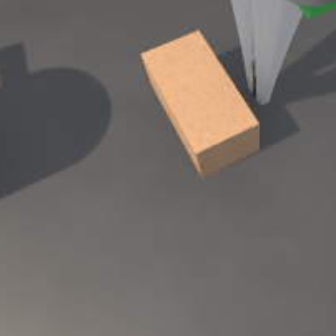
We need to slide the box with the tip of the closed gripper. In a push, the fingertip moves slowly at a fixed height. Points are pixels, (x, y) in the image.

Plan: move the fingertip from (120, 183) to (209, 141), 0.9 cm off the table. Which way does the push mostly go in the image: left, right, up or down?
right

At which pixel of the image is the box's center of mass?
(200, 102)

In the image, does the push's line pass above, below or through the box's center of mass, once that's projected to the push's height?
Below it

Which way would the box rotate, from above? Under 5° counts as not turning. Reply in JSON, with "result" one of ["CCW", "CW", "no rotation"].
{"result": "CCW"}
